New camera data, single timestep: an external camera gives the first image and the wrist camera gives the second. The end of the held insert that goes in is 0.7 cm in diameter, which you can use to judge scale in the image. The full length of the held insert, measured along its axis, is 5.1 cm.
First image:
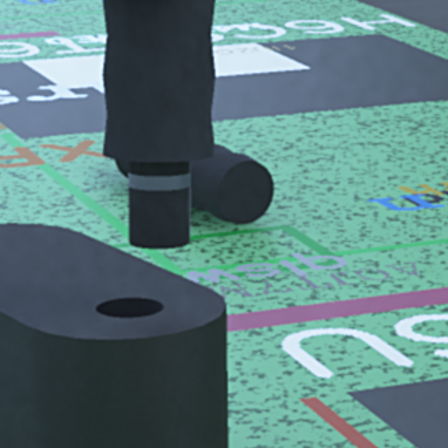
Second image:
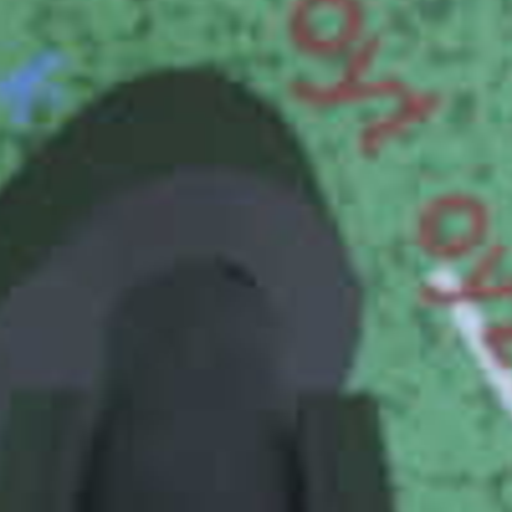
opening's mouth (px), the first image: (129,307)
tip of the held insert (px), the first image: (159,243)
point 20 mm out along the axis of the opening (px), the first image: (126,136)
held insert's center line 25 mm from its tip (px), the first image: (159,24)
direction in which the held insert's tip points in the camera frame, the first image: [-0.01, 0.99, 0.11]
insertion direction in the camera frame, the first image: [0.00, 0.98, 0.19]
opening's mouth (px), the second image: (210,307)
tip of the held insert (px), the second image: (193,301)
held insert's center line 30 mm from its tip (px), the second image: (191,476)
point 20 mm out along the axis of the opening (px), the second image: (235,410)
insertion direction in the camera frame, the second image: [-0.10, -0.27, 0.96]
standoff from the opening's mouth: 7 mm
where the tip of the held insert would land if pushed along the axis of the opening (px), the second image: (185,268)
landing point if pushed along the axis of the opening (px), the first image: (160,304)
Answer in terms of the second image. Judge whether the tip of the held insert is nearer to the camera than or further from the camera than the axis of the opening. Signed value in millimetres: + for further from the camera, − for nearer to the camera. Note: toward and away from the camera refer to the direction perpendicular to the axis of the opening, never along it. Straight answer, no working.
-3
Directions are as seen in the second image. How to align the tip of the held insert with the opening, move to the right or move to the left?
right
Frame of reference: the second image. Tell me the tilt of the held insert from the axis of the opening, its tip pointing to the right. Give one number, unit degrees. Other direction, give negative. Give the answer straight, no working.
+5
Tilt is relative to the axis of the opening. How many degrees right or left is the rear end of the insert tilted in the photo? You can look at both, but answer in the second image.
5° left.
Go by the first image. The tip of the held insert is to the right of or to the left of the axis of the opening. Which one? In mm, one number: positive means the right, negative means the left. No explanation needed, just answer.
+3
